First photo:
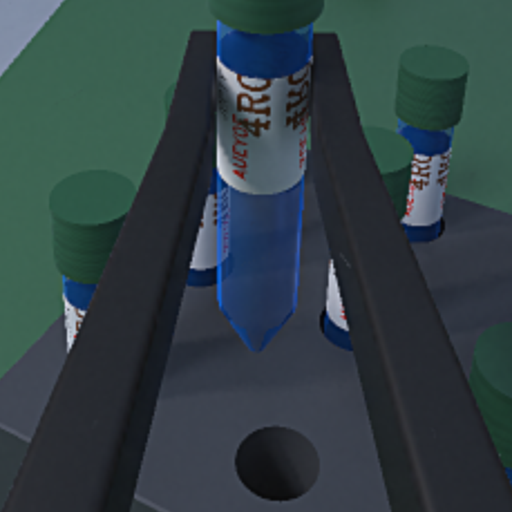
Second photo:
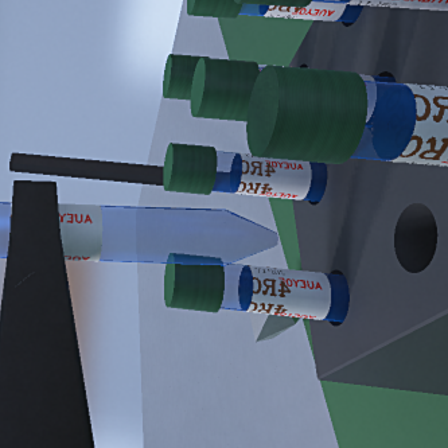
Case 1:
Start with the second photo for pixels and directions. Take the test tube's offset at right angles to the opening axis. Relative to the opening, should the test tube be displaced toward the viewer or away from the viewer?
Toward the viewer
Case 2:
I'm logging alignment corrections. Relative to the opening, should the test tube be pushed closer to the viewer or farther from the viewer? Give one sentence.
It should be pushed closer to the viewer.
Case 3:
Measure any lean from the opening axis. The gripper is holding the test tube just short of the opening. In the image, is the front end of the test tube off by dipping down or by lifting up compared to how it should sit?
up
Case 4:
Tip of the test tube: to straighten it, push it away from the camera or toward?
Toward
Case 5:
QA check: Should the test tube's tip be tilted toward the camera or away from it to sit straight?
The tip should be tilted 4° toward the camera.
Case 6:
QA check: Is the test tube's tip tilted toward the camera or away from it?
The tip is tilted 4° away from the camera.
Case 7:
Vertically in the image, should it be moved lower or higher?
Higher
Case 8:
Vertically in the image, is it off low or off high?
Low
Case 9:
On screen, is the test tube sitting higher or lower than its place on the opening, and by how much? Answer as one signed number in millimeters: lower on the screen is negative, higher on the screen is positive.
-3.7 mm
